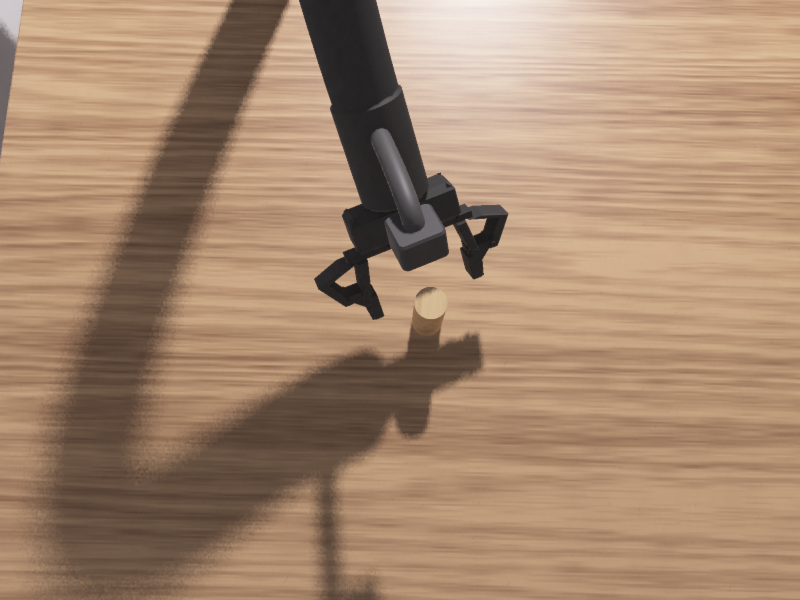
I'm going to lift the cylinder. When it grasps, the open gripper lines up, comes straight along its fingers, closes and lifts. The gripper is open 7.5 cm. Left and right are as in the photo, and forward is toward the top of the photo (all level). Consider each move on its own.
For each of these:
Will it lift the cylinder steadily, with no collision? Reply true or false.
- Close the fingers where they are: false
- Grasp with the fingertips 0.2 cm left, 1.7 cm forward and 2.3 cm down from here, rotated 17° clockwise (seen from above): false
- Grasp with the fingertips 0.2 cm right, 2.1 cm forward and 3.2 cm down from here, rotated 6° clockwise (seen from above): false
